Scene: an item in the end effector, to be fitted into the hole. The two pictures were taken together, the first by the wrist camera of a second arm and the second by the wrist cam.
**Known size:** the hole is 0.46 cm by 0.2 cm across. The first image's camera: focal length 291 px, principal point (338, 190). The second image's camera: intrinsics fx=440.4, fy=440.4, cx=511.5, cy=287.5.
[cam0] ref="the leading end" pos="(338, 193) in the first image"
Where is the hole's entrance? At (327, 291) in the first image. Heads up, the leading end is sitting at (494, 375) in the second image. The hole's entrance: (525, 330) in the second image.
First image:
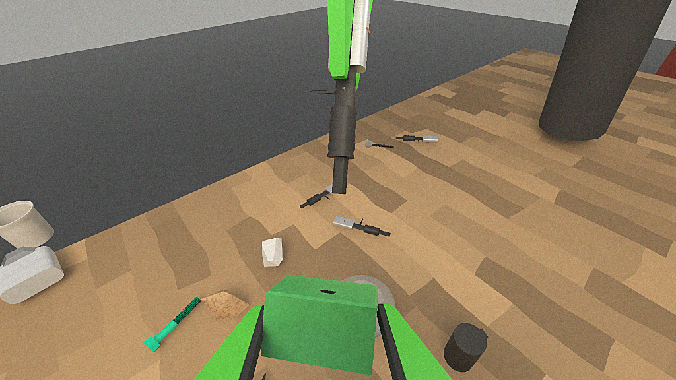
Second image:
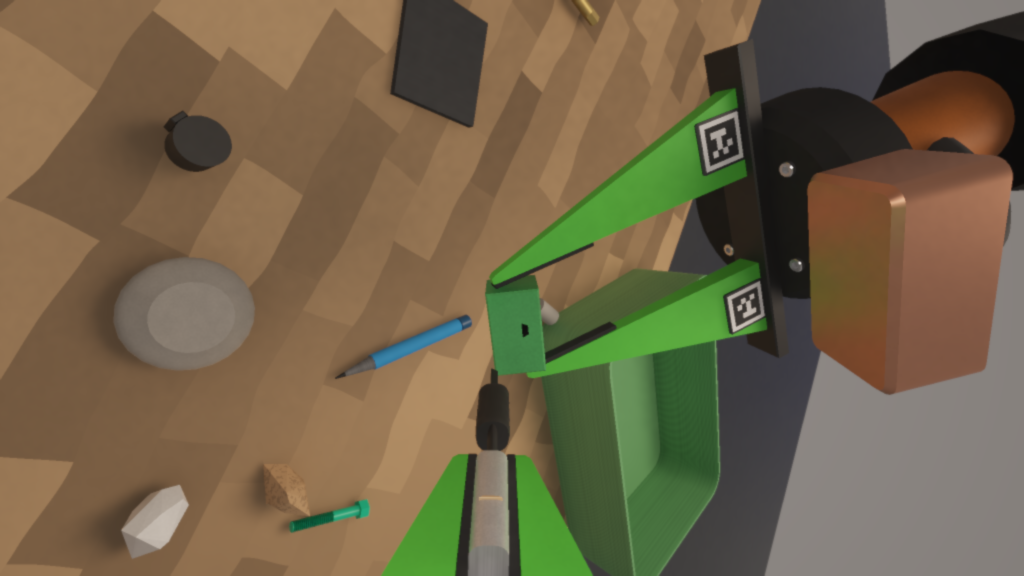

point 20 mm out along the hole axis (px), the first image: (333, 213)
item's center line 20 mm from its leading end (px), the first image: (342, 124)
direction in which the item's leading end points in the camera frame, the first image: [-0.07, 1.00, -0.01]
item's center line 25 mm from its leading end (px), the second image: (492, 437)
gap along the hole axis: 25.2 mm
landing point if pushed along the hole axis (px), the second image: (495, 335)
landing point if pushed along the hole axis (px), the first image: (331, 281)
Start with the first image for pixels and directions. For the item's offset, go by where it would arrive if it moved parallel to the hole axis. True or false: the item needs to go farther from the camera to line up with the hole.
False
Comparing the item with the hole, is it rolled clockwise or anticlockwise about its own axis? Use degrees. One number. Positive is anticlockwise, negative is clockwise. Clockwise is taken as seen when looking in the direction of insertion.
-8
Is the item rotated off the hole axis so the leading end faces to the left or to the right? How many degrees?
0 degrees
